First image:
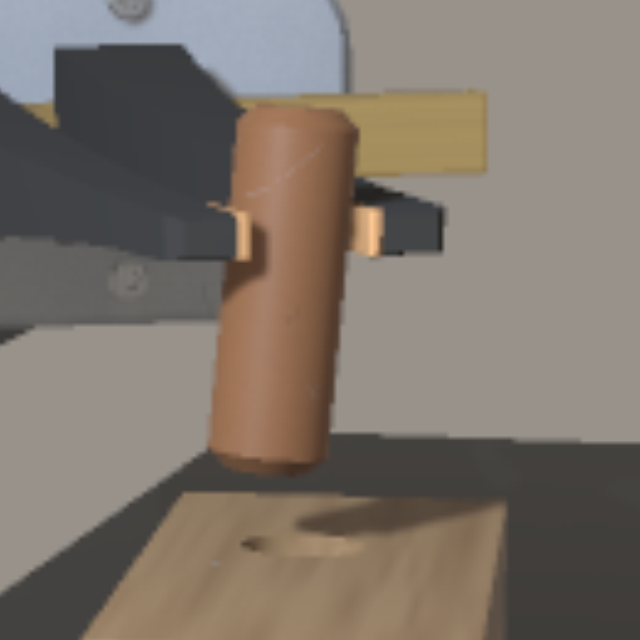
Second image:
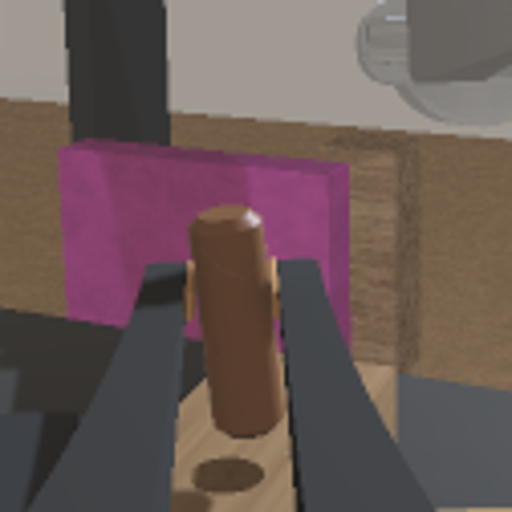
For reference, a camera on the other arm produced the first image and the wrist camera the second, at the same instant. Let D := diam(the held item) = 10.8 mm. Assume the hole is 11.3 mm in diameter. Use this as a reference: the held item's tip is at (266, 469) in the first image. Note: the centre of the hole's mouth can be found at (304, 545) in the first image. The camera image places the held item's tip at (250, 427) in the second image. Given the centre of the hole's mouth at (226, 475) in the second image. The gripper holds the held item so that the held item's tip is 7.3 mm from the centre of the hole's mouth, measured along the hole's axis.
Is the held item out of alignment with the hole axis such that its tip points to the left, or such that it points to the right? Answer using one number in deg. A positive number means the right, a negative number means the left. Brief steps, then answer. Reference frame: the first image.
Tip at (266, 469)
30 mm back along its center line: (296, 144)
If it were straight, that would be at (266, 143)
The difference has a component of 29.8 px to the right
At about 11.38 px/mm, that's 29.8 / 11.38 = 2.6 mm
Its tail end leans asin(2.6 / 30) = 5° that way, so its tip points to the left
Answer: -5
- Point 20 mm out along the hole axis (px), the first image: (304, 330)
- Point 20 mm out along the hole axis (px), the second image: (222, 349)
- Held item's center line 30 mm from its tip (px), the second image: (226, 235)
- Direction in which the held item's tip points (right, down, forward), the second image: [0.11, 0.97, 0.21]
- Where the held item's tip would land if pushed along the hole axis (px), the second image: (251, 472)
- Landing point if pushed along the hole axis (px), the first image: (265, 547)
